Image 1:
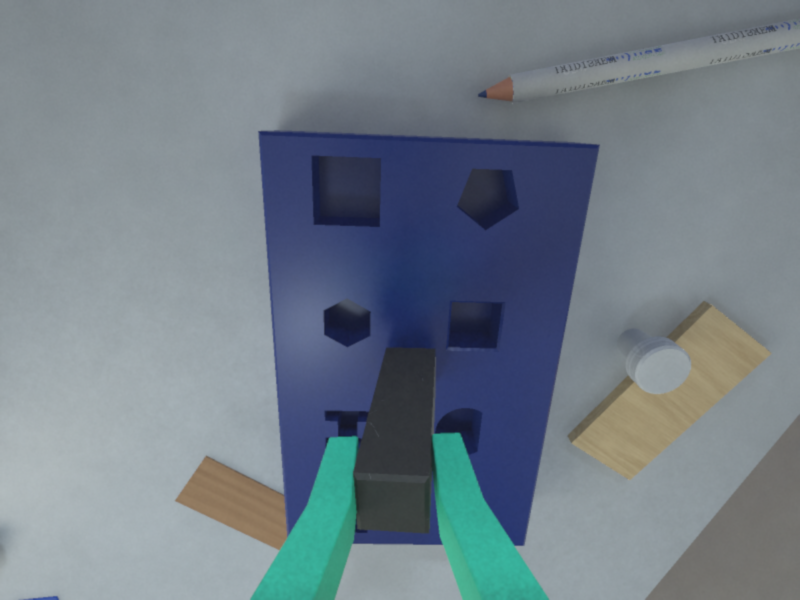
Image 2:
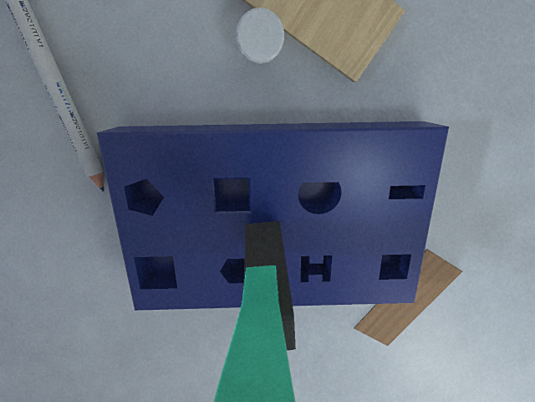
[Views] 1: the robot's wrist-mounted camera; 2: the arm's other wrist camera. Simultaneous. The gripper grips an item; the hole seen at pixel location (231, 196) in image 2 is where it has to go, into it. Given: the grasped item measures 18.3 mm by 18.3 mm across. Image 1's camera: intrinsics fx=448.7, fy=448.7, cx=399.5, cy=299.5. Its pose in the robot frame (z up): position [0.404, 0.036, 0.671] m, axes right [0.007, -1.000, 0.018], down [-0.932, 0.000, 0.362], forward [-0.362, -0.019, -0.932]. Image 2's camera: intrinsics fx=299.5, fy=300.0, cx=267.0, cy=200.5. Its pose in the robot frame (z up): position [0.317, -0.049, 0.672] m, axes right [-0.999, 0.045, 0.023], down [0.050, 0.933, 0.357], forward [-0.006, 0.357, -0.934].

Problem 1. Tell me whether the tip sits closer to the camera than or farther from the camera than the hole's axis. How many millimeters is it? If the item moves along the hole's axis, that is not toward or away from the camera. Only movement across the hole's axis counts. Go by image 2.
farther, 20.8 mm
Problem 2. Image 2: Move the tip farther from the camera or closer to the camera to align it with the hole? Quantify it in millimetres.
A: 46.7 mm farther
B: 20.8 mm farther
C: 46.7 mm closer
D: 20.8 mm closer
D
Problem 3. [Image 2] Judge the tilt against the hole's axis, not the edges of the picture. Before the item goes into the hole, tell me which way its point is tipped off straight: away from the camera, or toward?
Toward
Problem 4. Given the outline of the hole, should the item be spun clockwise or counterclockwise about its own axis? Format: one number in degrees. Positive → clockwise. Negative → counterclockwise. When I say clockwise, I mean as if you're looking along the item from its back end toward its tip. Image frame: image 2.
+4
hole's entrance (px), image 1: (475, 326)
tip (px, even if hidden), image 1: (411, 368)
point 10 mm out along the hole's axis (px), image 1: (480, 338)
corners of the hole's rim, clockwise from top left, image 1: (452, 302), (502, 304), (497, 349), (448, 348)
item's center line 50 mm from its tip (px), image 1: (398, 461)
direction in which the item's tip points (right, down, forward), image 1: [0.10, -0.37, 0.92]
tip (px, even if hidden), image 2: (264, 235)
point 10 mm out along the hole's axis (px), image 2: (230, 202)
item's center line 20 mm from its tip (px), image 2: (265, 257)
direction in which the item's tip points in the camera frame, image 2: [-0.04, -0.46, 0.89]
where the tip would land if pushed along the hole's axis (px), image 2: (264, 233)
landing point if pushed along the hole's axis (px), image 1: (411, 365)
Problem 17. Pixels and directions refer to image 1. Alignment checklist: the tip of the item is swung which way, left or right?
right
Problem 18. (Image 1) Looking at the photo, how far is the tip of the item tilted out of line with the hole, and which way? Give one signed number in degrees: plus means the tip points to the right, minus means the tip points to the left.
7°
